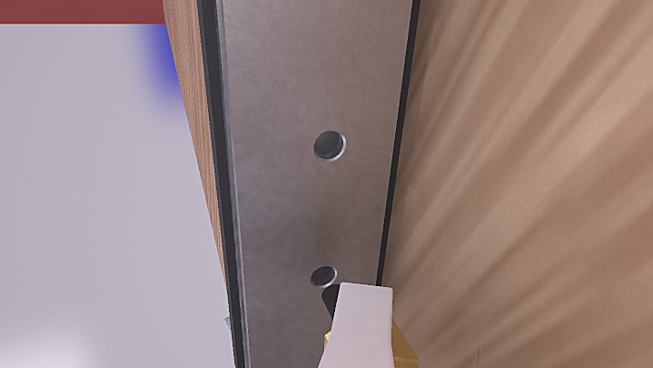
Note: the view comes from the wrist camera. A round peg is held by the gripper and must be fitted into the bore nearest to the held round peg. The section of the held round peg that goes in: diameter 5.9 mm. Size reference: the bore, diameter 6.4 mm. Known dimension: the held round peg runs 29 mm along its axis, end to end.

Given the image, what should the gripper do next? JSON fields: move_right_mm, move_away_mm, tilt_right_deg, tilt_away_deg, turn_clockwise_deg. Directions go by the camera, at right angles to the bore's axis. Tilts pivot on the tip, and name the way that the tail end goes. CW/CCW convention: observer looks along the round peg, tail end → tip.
{"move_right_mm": -0.1, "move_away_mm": 0.2, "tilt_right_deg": 0, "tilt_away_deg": 0, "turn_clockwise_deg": 0}

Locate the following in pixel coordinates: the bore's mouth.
(323, 277)

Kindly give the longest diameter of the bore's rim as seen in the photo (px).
26 px

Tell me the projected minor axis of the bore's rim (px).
18 px

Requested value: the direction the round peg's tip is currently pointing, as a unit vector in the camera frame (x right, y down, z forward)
[-0.41, -0.54, 0.74]

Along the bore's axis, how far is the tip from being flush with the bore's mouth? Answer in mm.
6 mm

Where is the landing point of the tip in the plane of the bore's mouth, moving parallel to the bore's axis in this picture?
(323, 276)

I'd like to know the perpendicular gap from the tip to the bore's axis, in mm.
0 mm
